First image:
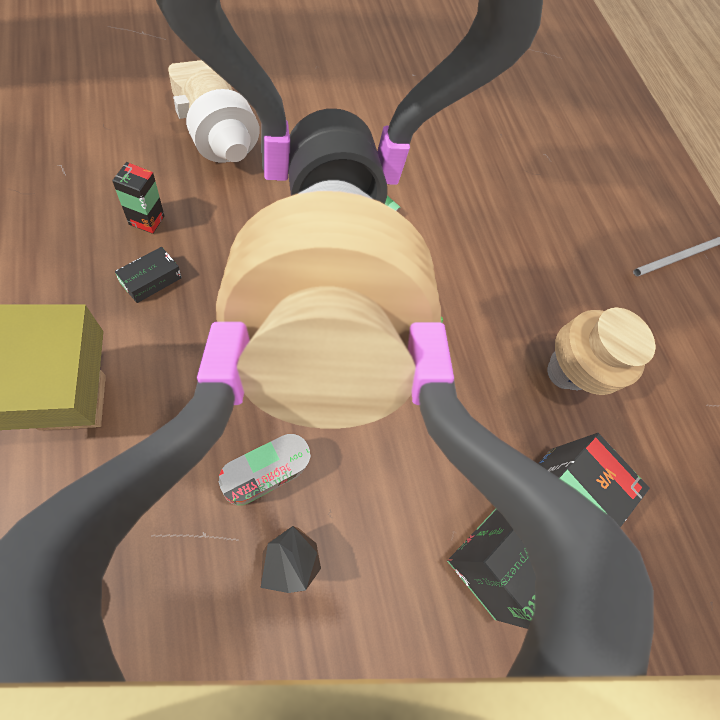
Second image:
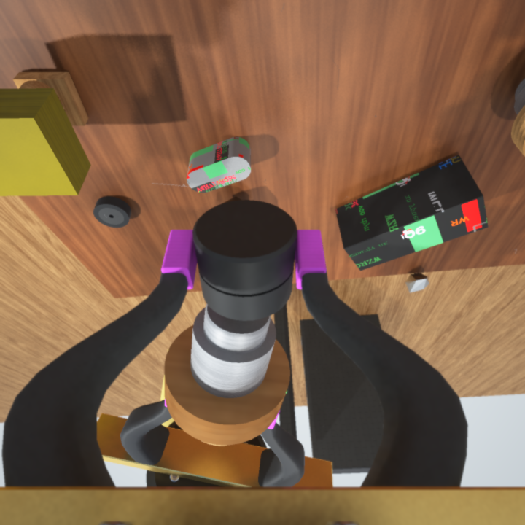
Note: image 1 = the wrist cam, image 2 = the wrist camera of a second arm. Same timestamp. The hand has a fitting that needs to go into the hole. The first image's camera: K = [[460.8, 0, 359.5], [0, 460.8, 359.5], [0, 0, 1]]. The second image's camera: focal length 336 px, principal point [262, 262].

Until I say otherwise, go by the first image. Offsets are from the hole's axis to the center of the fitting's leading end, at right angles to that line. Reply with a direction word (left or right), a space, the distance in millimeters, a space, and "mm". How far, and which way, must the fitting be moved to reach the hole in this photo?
right 2.6 mm
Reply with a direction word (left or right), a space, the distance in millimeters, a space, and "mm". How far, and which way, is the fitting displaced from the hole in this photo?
left 2.6 mm
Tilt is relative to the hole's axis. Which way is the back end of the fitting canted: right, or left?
It's canted left.
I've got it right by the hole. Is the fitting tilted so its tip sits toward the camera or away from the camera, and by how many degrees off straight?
Tip away from the camera, 8°
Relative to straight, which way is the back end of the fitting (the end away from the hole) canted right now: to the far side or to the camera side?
Camera side
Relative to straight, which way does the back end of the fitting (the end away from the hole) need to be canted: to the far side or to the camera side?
Far side
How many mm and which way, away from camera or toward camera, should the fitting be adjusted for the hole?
2.3 mm away from the camera.
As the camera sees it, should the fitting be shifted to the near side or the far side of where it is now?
the far side
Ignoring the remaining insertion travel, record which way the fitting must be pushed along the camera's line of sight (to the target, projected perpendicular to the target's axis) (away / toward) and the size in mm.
Away, 2.3 mm
